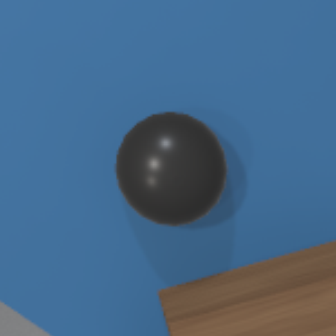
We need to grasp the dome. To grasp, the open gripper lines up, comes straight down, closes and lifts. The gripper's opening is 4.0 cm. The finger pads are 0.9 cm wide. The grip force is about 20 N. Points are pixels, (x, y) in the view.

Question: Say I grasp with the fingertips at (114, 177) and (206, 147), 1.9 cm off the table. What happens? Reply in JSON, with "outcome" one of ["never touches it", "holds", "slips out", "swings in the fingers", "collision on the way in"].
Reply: {"outcome": "slips out"}
